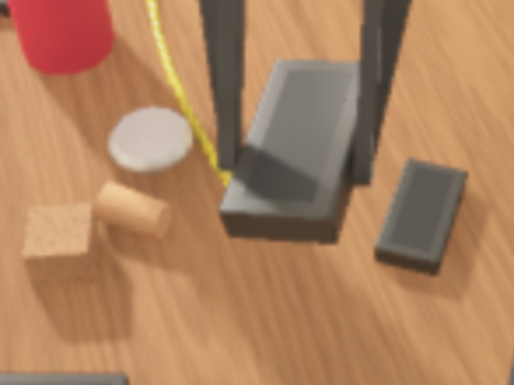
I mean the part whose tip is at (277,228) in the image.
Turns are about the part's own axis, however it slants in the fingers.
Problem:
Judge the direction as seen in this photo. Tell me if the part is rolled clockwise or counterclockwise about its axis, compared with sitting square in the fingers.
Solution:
Counterclockwise
